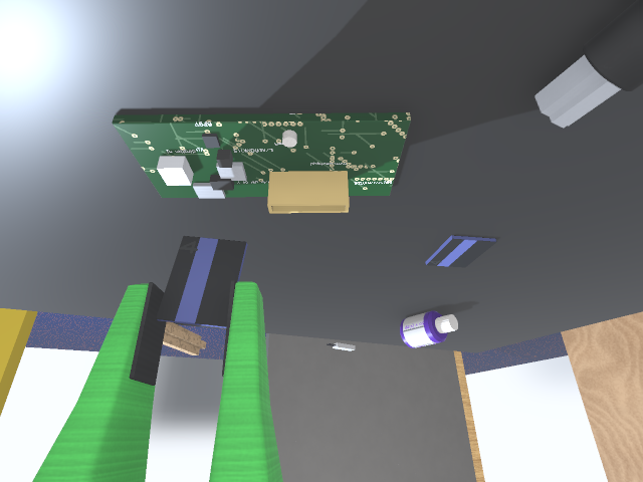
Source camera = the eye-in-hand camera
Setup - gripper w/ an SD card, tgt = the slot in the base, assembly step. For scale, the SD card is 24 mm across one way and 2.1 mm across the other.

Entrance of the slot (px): (308, 208)
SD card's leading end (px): (215, 239)
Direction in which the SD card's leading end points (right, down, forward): [0.11, -0.87, 0.47]
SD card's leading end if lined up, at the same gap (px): (308, 218)
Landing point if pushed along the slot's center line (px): (217, 229)
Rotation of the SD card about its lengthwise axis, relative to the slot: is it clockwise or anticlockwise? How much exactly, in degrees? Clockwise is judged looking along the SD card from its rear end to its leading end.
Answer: 0°
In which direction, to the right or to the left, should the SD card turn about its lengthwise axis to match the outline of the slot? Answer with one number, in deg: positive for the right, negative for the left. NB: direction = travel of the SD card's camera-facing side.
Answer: 0
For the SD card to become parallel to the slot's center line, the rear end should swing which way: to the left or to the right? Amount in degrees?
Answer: Right, 7°
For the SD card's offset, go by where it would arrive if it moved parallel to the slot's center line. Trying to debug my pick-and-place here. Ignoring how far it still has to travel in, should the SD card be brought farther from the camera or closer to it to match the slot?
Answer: Closer
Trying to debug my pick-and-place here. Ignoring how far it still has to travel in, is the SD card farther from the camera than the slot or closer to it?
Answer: Farther
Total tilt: 7°
